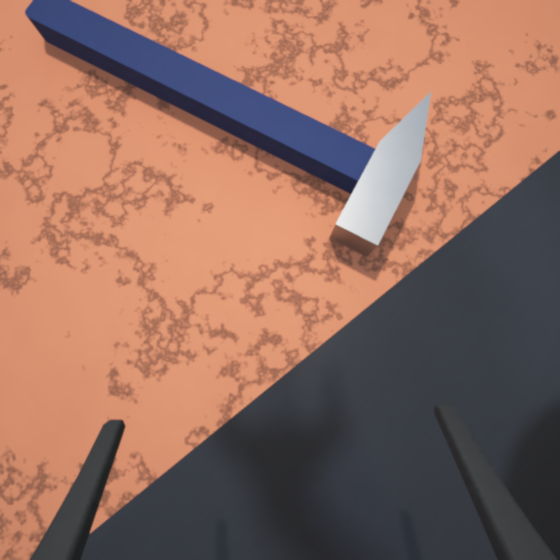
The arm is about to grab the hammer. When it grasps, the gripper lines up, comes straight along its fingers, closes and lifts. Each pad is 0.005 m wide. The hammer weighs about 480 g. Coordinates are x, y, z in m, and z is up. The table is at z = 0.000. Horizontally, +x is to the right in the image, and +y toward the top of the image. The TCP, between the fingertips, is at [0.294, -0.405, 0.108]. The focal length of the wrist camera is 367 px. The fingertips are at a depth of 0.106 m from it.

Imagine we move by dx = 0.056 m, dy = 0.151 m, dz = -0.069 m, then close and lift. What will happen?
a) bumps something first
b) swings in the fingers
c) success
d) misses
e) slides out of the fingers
d

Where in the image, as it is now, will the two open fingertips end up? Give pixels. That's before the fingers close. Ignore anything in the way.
[299, 106] and [462, 100]

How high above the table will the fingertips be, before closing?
0.040 m
